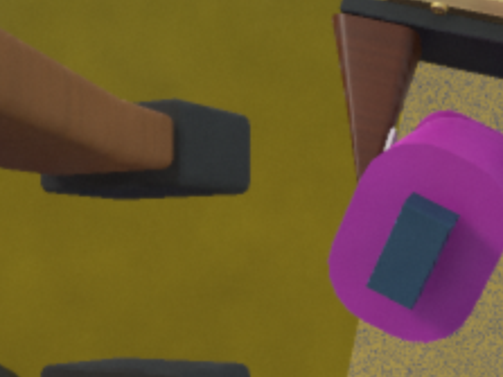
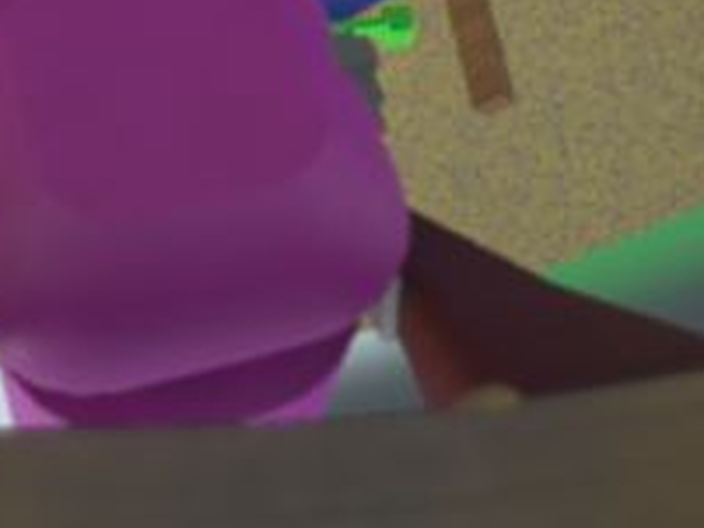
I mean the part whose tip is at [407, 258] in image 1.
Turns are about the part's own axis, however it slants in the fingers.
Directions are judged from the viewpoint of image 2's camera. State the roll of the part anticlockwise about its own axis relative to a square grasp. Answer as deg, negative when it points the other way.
+13
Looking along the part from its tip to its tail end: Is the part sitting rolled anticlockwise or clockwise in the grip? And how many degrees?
13° clockwise
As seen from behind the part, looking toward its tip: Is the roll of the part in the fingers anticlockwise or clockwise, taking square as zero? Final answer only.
anticlockwise
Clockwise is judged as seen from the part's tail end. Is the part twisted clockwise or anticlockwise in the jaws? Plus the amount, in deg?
13° anticlockwise
